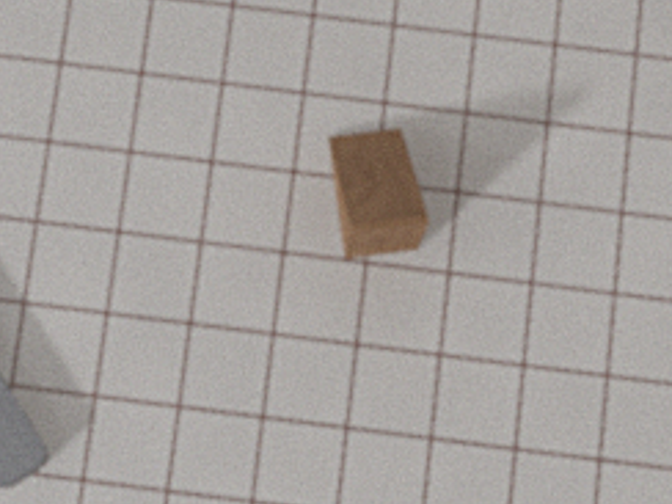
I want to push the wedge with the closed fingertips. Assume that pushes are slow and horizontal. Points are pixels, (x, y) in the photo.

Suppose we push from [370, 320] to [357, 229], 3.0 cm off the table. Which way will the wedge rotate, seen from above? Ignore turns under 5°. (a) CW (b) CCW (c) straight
a
